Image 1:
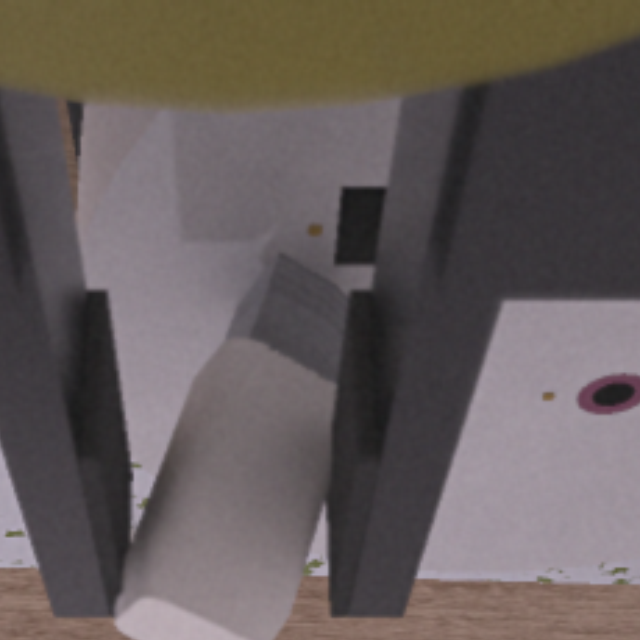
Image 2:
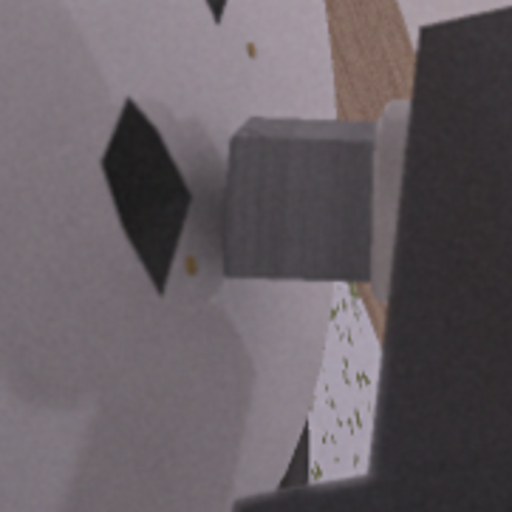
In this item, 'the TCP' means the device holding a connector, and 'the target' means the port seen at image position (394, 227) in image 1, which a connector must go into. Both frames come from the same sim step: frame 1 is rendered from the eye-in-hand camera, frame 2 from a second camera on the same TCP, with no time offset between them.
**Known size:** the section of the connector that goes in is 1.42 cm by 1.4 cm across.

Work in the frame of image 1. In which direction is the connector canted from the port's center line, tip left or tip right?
Right
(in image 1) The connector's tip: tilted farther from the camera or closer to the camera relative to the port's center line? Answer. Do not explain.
Farther
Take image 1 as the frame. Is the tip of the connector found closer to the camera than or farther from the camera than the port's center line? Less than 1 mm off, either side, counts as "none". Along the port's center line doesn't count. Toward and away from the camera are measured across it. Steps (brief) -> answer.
Image 1: tip at (303, 304), port at (394, 227)
Image 2: tip at (238, 191), port at (147, 188)
Let g be the gap along the axis, d the offset away from image 1's camera, and s the offset to the right in image 1
s ≈ -12.6 mm
In image 1 it looks 8.4 mm out along the axis: 0.76 g + 0.65 d + 0.03 s = 8.4
In image 2 it looks 2.5 mm across the axis (down is positive): -0.66 d - 0.75 s = 2.5
Solving: g = 2.5 mm, d = 10.5 mm
Final answer: Farther
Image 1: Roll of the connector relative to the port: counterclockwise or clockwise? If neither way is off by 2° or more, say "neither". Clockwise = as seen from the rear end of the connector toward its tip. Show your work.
Across its tip, its midline runs from (258, 278) to (347, 329)
Matched to the port, that would run from (253, 293) to (353, 316)
So it's rolled about 25° clockwise
Final answer: Clockwise
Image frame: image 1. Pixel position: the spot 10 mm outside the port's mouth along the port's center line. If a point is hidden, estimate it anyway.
(399, 291)
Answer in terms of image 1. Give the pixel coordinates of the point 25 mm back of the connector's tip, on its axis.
(251, 453)
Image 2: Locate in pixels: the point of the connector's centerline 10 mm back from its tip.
(332, 195)
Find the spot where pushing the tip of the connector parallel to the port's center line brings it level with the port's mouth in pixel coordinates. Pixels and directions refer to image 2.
(215, 197)
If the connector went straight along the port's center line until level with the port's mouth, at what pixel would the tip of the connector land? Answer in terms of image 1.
(302, 288)
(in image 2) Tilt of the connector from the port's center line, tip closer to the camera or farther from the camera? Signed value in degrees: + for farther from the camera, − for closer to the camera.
-9
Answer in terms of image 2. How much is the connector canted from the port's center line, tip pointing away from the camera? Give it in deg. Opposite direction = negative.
-9
